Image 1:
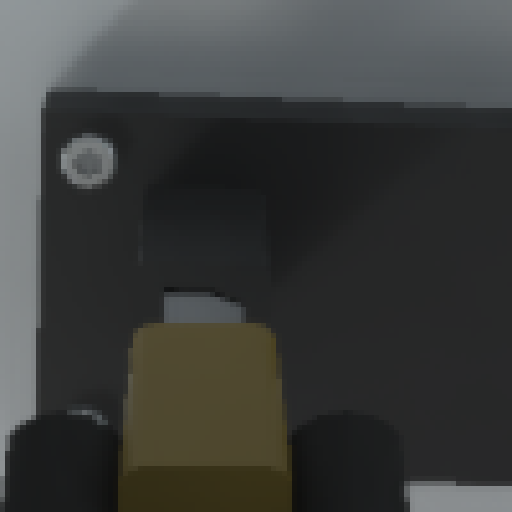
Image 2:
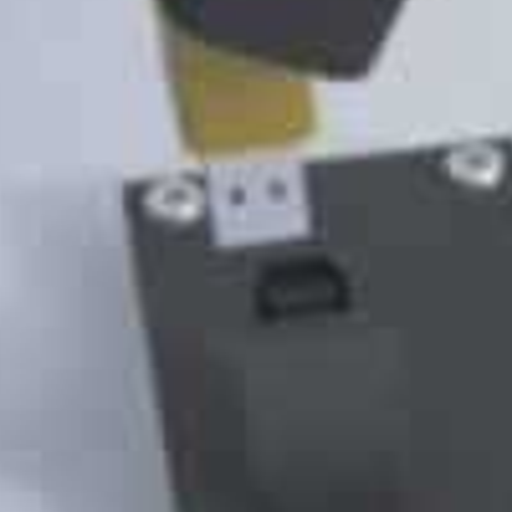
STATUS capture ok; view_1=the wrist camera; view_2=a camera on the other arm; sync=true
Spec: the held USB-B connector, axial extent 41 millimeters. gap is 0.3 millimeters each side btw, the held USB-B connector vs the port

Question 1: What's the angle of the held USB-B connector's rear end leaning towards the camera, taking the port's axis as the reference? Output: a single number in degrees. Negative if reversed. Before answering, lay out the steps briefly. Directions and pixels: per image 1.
If it were straight, the held USB-B connector would be seen about 21° from end-on
It's seen about 21° from end-on
Its rear end leans 21 - 21 = 0°
Answer: 0
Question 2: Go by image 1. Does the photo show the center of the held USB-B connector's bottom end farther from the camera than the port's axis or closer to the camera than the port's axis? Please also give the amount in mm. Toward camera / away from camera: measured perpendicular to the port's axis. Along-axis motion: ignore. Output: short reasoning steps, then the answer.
Image 1: tip at (204, 334), port at (201, 329)
Image 2: tip at (257, 215), port at (300, 287)
Let g be the gap along the axis, d the offset away from image 1's camera, and s the offset to the right in image 1
s ≈ 0.2 mm
In image 1 it looks 0.5 mm out along the axis: 0.36 g + 0.93 d = 0.5
In image 2 it looks 6.5 mm out along the axis: 0.74 g + 0.07 d + 0.67 s = 6.5
Solving: g = 8.9 mm, d = -2.9 mm
Answer: 2.9 mm closer
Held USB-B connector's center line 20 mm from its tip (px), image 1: (204, 421)
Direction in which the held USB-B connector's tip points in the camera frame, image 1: [0.00, -0.26, 0.97]
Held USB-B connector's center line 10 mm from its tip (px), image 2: (244, 126)
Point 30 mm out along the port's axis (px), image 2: (263, 16)
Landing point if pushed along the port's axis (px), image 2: (268, 290)
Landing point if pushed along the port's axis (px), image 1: (203, 301)
